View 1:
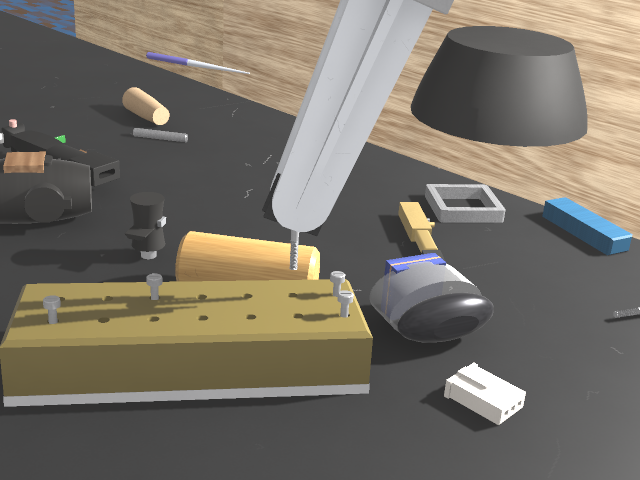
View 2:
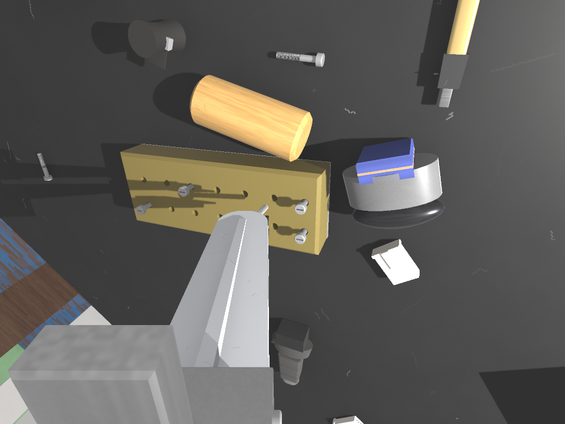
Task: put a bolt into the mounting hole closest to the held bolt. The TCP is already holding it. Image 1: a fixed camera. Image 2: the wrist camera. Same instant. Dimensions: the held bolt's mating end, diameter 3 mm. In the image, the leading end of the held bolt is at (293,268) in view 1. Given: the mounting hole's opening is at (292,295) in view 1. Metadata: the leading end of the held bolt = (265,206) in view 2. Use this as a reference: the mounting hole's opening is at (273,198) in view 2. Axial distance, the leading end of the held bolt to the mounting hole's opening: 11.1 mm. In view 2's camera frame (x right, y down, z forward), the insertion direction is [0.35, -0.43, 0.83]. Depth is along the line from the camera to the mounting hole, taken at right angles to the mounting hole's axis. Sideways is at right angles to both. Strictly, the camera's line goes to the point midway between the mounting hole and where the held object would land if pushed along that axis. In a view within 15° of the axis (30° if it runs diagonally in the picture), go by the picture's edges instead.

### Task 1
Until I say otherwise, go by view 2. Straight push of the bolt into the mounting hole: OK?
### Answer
Yes. It's lined up and straight, so slide it straight in.
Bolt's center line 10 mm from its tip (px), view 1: (294,244)
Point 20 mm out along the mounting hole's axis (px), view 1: (294,247)
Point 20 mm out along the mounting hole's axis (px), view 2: (258,214)
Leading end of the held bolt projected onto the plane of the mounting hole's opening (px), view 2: (273,198)
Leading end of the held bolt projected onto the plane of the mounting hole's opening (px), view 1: (292,295)
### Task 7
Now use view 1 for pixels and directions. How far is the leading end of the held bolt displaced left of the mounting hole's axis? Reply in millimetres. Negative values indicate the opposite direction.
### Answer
0
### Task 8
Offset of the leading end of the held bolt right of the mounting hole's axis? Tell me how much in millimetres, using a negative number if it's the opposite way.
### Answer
0
